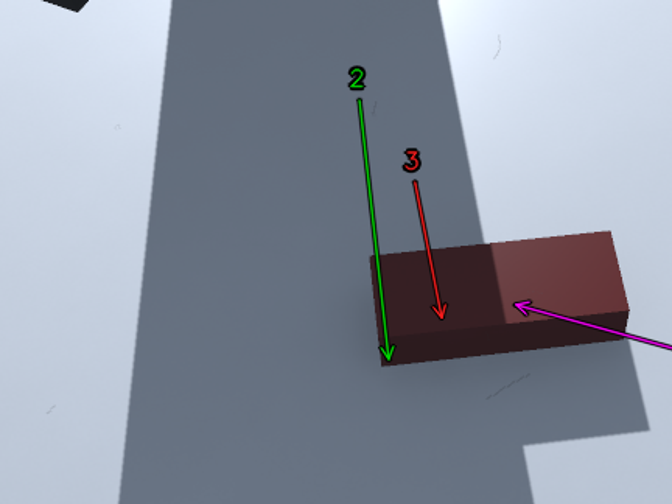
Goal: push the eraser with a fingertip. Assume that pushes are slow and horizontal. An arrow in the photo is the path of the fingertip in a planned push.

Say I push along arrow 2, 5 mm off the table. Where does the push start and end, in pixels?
From (359, 99) to (388, 359)

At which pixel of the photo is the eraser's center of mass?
(497, 298)

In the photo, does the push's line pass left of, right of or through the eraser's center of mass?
Left of it

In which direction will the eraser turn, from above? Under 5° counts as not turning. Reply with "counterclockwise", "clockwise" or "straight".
counterclockwise
